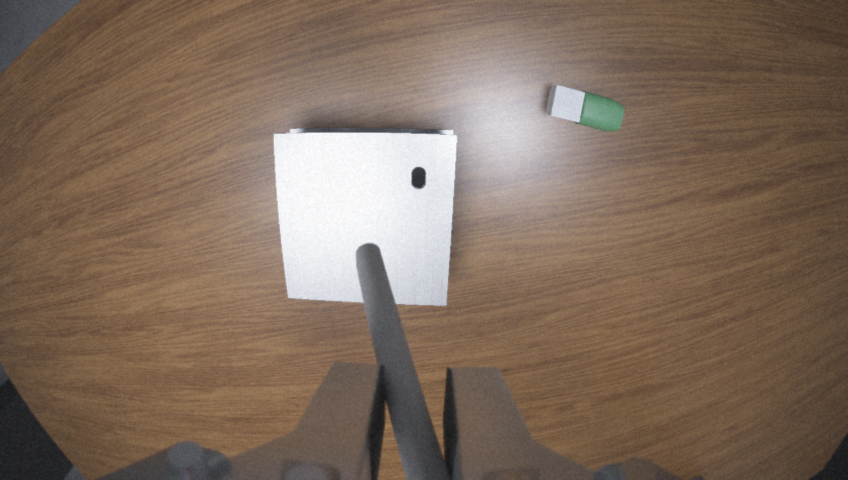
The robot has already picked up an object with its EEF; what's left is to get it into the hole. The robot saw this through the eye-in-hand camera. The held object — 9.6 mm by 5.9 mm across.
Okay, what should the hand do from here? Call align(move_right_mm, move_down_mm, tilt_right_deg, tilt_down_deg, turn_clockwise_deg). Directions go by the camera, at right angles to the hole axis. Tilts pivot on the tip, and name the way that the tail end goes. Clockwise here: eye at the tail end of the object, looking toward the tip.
align(9.9, 0.7, -15, -17, 0)
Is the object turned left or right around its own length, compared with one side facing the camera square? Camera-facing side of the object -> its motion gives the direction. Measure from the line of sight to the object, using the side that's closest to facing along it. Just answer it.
Right
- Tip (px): (368, 258)
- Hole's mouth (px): (418, 178)
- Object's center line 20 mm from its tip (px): (384, 324)
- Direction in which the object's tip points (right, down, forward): [-0.26, -0.60, 0.75]
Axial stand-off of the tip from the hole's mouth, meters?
Hard to tell when looking along the axis: roughly 0.0800 to 0.0980 m. A look from the side would settle it.
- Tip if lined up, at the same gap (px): (410, 262)
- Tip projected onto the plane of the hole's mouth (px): (396, 176)
